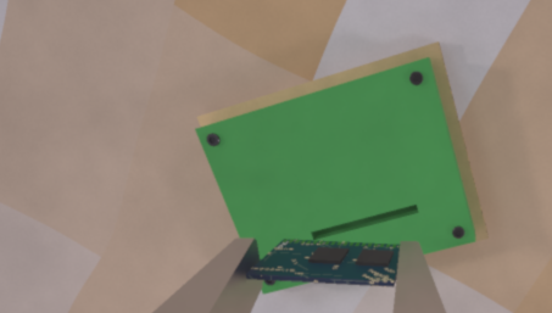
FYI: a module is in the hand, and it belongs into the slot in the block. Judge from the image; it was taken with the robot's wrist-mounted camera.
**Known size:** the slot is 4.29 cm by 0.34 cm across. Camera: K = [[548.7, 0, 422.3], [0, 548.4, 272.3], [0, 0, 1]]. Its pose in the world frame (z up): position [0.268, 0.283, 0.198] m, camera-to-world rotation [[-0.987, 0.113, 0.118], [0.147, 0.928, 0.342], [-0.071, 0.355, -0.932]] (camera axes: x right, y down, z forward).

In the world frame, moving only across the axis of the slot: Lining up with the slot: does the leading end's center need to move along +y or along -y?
+y
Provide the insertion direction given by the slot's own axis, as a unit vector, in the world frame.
[0.00, 0.00, -1.00]
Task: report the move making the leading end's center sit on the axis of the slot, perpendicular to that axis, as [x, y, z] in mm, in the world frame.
[-0.7, 1.4, 0.0]
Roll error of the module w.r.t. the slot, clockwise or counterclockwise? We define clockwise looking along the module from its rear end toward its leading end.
Clockwise
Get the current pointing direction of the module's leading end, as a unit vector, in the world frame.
[-0.01, 0.01, -1.00]
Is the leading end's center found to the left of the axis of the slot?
Yes
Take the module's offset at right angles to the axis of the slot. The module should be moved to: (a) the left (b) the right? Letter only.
b
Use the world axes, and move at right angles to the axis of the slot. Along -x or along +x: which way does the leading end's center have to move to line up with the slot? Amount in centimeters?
0.1 cm -x
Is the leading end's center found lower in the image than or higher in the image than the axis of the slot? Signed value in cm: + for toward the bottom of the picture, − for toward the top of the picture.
-0.1
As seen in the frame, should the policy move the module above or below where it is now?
Below
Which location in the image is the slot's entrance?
x=364, y=222
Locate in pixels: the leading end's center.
x=345, y=243
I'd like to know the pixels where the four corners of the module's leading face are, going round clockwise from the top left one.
x=284, y=238, x=406, y=244, x=406, y=249, x=284, y=243
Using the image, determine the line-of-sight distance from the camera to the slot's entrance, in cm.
21.2 cm
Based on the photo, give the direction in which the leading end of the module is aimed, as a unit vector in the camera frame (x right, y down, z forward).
[0.08, -0.35, 0.93]
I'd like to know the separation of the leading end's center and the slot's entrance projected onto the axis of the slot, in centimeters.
3.1
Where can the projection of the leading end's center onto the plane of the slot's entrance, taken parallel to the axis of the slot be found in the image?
x=361, y=219
